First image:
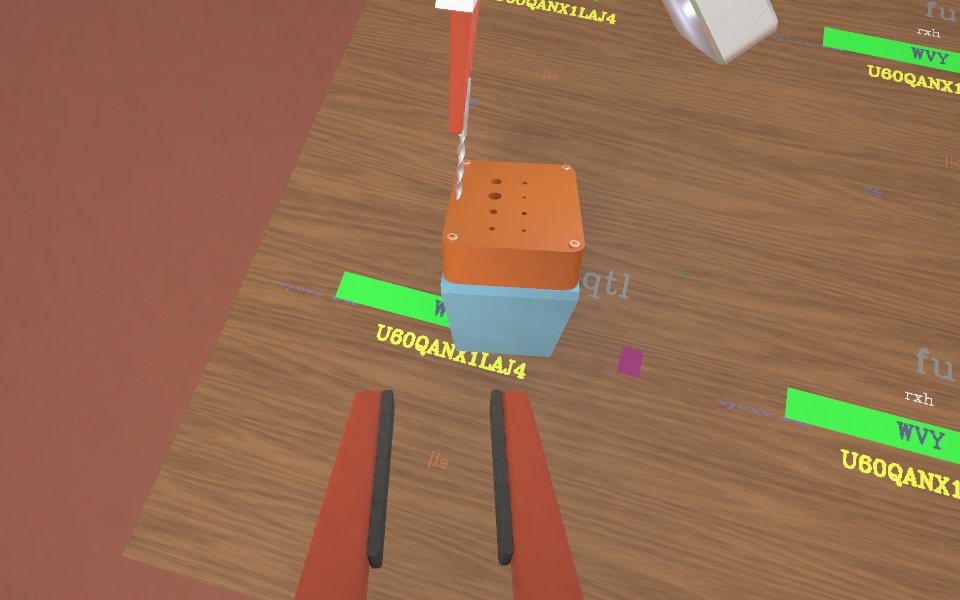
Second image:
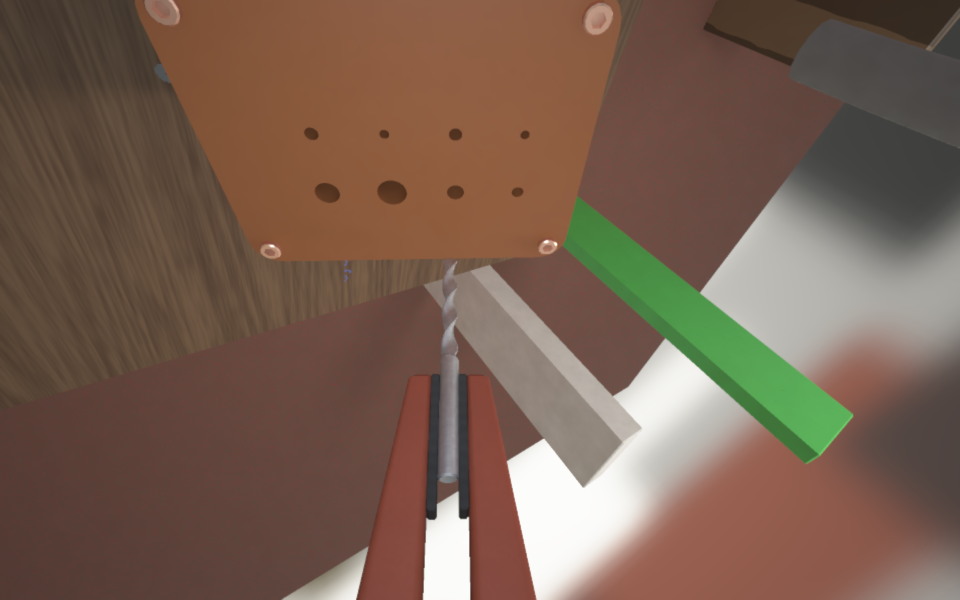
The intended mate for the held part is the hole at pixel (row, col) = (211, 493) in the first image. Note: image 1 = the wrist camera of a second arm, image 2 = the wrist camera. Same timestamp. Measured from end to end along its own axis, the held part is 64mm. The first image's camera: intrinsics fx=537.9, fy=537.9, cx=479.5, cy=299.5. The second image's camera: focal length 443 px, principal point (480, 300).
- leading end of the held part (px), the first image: (457, 198)
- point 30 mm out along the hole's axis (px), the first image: (495, 160)
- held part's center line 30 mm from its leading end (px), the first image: (461, 145)
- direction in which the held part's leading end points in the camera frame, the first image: [-0.09, 0.77, 0.64]
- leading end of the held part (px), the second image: (450, 261)
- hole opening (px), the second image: (455, 192)
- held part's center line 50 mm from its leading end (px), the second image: (448, 416)
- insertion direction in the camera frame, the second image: [-0.07, -0.77, 0.63]
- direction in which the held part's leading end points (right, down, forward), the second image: [-0.04, -0.73, 0.69]
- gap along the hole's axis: 6.2 mm
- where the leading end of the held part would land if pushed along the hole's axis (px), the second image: (449, 246)
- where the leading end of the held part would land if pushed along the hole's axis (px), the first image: (457, 207)
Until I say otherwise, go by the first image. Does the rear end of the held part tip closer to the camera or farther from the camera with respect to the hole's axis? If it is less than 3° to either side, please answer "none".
none
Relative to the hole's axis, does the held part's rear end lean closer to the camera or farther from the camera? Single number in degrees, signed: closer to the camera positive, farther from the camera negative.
-1
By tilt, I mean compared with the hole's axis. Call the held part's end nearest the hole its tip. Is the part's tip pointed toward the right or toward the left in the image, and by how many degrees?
Toward the left, 4°
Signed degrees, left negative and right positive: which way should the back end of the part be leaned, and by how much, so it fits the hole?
-4°
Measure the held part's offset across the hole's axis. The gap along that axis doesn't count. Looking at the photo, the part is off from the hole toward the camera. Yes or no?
No
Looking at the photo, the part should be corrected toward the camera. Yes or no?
Yes
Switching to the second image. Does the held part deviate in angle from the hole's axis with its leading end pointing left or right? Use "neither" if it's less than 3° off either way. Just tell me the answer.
neither
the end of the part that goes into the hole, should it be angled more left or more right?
left
